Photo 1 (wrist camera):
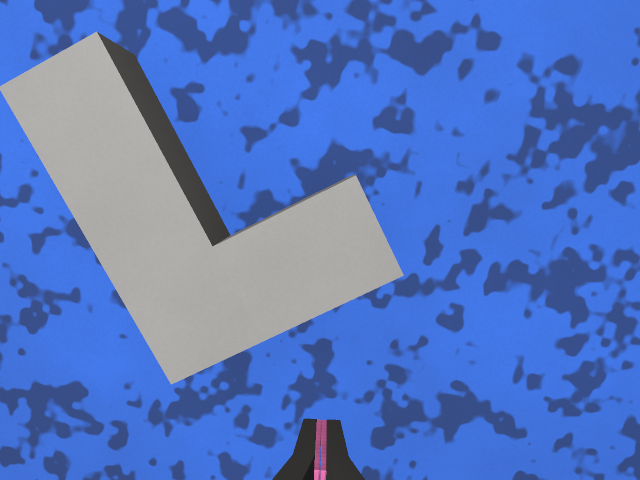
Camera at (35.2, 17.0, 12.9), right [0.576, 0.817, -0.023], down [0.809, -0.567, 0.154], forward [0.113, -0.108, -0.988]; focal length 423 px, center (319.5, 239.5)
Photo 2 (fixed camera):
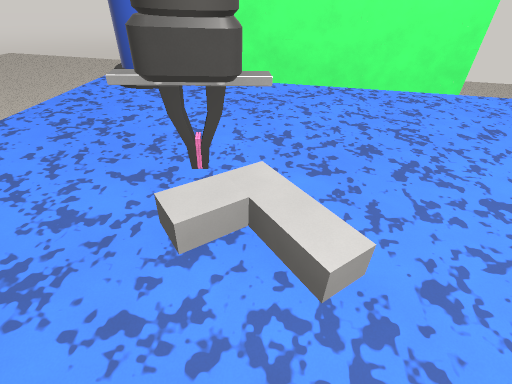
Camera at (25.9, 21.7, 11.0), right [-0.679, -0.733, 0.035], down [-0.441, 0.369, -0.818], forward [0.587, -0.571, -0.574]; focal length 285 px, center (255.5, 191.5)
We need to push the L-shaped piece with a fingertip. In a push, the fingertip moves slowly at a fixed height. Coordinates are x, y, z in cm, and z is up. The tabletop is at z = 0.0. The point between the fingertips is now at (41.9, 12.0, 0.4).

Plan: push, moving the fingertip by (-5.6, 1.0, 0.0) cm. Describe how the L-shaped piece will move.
It slides along with almost no turn.

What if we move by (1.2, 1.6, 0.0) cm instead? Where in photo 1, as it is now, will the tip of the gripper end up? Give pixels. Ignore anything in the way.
(383, 438)
